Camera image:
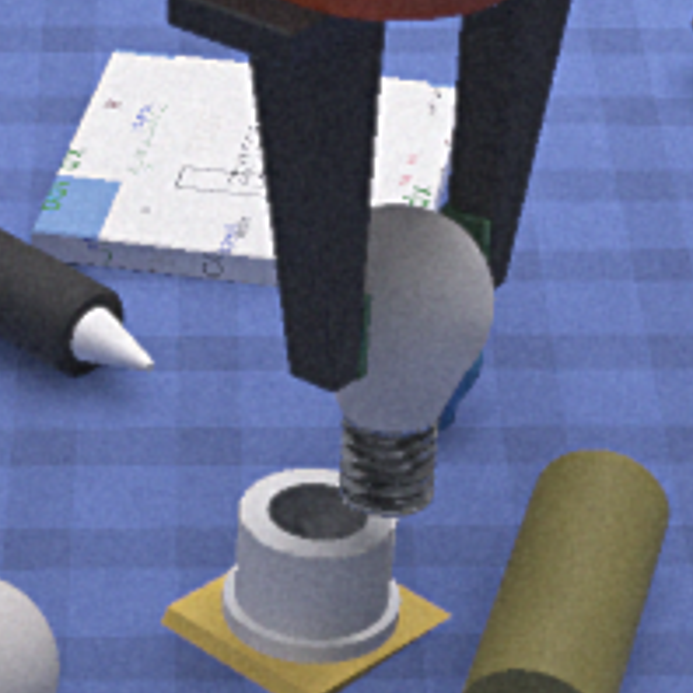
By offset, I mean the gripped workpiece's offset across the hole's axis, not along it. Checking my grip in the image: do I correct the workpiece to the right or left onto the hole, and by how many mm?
Left, 12 mm
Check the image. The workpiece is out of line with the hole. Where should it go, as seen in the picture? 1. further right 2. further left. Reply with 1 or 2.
2
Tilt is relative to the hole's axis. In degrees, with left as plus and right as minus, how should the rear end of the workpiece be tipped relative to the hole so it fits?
-2.0°
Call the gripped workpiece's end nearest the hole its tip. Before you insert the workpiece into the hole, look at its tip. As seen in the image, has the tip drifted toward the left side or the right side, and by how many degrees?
The right side, 2.0 degrees
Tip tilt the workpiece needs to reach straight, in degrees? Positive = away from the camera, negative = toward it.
+4.6°
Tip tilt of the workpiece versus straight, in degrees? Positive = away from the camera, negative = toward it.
-4.6°
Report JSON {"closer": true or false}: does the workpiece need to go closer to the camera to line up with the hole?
{"closer": false}
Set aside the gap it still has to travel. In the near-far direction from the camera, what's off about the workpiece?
It's too near the camera.
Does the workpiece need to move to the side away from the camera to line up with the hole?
Yes
